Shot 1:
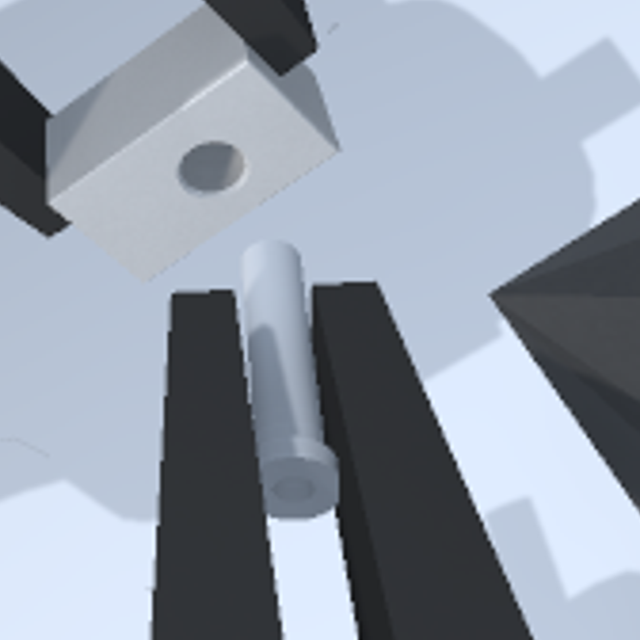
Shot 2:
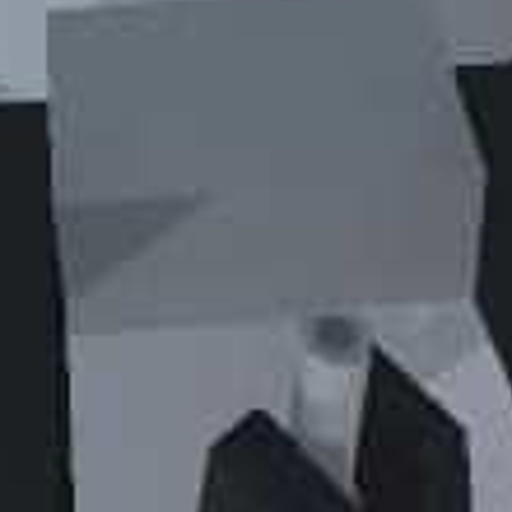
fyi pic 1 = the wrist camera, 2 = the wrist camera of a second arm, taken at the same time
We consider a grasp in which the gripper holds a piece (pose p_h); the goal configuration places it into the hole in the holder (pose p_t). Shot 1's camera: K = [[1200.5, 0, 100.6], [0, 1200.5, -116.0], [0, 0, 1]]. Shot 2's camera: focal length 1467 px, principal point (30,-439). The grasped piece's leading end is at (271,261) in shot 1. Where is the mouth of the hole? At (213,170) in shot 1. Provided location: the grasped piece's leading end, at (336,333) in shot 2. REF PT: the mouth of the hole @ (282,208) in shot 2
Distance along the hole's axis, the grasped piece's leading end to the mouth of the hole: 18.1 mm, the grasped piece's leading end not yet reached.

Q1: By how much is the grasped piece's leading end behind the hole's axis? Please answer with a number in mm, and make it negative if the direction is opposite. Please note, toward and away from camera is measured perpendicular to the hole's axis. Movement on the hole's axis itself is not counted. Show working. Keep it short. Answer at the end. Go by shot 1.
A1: Shot 1: tip at (271,261), hole at (213,170)
Shot 2: tip at (336,333), hole at (282,208)
Let g be the gap along the axis, d the offset away from shot 1's camera, and s the offset to the right in shot 1
s ≈ 4.2 mm
In shot 1 it looks 10.3 mm out along the axis: 0.66 g + 0.75 d - 0.02 s = 10.3
In shot 2 it looks 9.9 mm out along the axis: 0.58 g - 0.64 d - 0.5 s = 9.9
Solving: g = 18.2 mm, d = -2.2 mm
So: -2.2
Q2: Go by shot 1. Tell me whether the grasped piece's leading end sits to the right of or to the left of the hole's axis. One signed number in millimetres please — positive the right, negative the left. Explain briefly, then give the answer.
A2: Tip at (271,261), hole at (213,170)
Gap along the axis ≈ 18.1 mm
Pushed straight in, it lands at (244,149)
Its miss has a component of 34.9 px to the right
Scale that way ≈ 8.38 px/mm
Offset = 34.9 / 8.38 = 4.2 mm
So: 4.2
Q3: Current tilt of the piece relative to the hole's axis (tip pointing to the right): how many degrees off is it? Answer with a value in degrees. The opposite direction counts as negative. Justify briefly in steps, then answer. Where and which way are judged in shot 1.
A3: Tip at (271,261)
20 mm back along its center line: (287,425)
If it were straight, that would be at (309,423)
The difference has a component of 22.0 px to the left
At about 11.03 px/mm, that's 22.0 / 11.03 = 2.0 mm
Its back end leans asin(2.0 / 20) = 6° that way, so its tip points to the right
So: 6
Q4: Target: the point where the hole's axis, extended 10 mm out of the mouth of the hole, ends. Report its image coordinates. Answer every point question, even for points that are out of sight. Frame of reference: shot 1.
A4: (225,229)
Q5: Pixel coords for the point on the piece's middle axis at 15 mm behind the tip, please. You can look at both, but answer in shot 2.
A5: (323,437)
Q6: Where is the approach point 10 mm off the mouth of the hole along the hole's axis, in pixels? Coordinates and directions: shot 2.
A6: (283,282)
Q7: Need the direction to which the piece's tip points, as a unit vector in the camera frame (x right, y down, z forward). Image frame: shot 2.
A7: [-0.01, -0.89, -0.45]
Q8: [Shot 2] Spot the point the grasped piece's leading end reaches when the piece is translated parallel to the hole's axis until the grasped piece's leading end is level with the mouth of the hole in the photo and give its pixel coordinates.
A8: (338,203)
